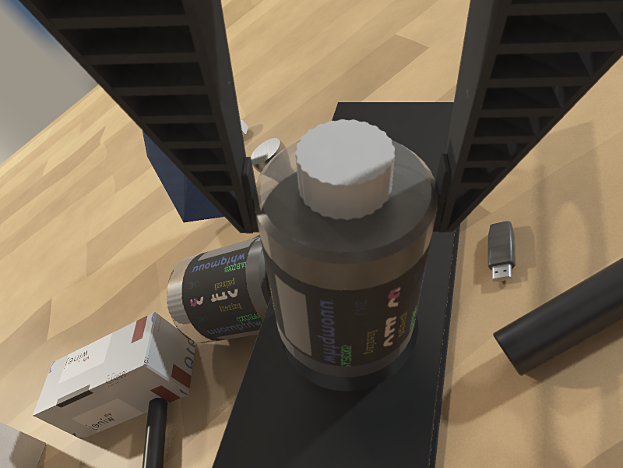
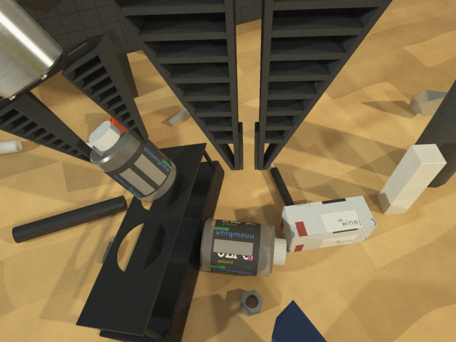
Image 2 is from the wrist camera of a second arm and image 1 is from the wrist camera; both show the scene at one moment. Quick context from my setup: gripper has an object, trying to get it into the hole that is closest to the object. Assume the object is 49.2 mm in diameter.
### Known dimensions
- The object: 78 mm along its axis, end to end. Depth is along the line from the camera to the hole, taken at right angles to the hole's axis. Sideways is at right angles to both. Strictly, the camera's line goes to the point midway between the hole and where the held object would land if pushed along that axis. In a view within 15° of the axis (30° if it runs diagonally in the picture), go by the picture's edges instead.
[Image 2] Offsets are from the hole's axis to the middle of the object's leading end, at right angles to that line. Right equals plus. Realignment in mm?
-1 mm
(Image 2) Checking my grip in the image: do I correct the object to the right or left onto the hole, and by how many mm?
Left, 1 mm
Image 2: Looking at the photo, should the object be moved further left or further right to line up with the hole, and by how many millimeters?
Further left, 1 mm
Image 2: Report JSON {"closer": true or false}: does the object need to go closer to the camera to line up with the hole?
{"closer": true}
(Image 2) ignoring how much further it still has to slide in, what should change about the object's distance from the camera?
make it closer
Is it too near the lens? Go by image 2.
No
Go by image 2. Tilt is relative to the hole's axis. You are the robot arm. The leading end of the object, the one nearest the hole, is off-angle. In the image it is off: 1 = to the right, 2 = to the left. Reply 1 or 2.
1
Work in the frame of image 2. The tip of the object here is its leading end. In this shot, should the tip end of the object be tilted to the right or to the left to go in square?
It should be tilted to the left.
